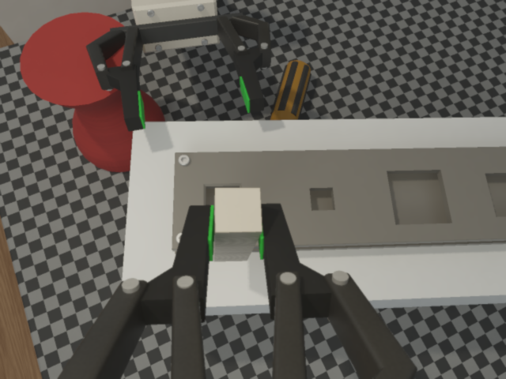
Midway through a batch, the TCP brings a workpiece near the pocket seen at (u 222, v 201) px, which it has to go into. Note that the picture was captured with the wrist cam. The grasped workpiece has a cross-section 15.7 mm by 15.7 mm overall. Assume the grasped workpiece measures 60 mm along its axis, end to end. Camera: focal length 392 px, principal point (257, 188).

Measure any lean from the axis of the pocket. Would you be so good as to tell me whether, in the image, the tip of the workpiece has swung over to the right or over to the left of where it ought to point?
It has swung 4° over to the left.

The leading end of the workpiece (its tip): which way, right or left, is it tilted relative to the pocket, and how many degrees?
Left, 4°

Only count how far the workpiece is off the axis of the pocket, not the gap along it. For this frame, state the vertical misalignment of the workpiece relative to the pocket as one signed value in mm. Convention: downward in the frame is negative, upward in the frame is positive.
-28 mm

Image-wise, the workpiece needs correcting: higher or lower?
Higher

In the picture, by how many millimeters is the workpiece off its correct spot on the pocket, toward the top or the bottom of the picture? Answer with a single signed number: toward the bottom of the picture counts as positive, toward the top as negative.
+28 mm

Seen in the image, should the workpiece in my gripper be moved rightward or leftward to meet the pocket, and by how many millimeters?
Leftward, 5 mm

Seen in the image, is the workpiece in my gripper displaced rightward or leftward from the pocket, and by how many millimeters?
Rightward, 5 mm
